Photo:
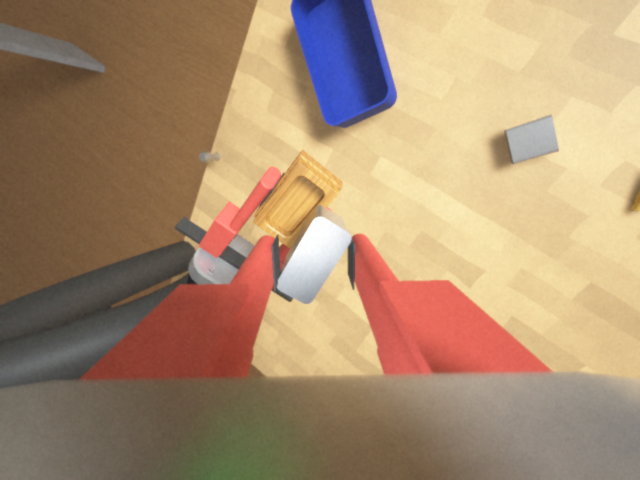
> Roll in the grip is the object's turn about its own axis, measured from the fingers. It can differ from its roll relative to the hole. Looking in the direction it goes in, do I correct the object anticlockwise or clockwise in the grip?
anticlockwise
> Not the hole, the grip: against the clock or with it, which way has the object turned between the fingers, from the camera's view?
with
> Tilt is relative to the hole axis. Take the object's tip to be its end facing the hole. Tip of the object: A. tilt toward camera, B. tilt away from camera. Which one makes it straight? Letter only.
A
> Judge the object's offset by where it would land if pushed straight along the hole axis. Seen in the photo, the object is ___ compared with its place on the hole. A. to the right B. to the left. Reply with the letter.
A
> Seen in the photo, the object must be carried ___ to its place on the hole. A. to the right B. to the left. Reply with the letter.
B
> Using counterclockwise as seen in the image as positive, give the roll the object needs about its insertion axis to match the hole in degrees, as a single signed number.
-8.1
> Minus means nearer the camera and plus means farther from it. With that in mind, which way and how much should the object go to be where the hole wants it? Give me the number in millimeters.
-7 mm
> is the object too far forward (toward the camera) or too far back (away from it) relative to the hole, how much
too far back, 7 mm
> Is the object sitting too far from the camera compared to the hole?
Yes
